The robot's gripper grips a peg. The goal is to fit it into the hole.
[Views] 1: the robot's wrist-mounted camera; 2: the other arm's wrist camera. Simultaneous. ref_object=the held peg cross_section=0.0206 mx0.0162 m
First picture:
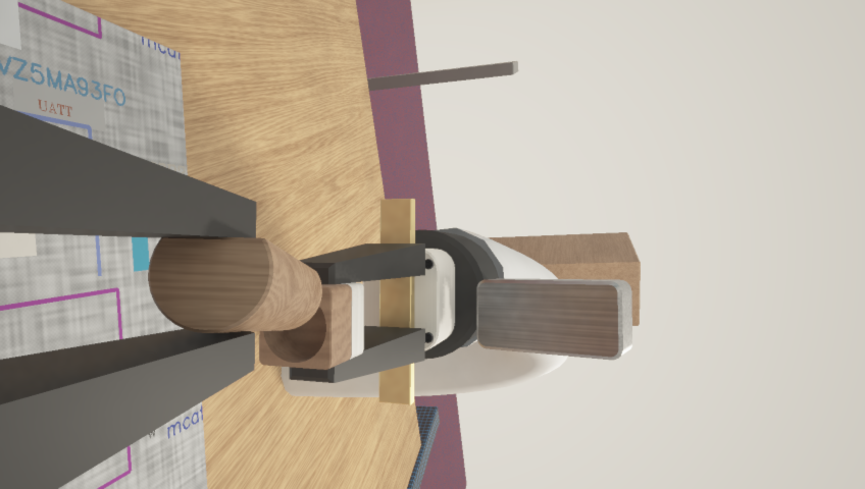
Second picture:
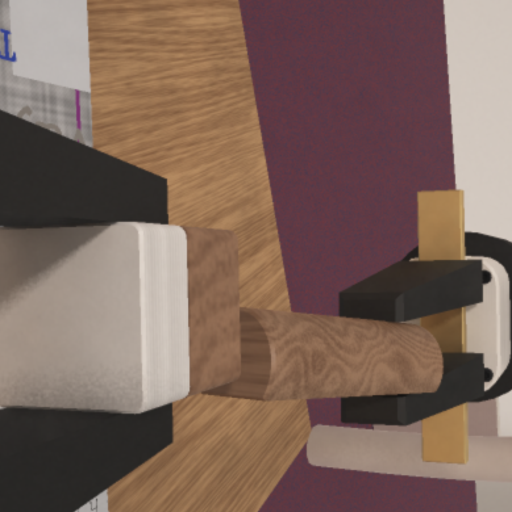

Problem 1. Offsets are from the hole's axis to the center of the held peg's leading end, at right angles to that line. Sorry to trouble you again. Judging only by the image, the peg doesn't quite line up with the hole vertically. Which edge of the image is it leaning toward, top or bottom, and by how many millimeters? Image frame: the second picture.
Bottom, 11.6 mm
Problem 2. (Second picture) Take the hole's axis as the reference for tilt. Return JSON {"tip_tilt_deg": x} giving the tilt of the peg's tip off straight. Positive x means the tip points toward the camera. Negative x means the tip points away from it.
{"tip_tilt_deg": -18}
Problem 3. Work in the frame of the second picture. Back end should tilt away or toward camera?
away
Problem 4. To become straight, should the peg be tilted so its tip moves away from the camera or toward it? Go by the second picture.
It should be tilted so its tip moves toward the camera.
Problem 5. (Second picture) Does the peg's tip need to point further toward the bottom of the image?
Yes
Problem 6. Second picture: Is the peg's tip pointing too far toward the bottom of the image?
No
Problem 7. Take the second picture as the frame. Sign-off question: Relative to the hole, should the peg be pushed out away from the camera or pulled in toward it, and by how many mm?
Out away from the camera, 1.6 mm
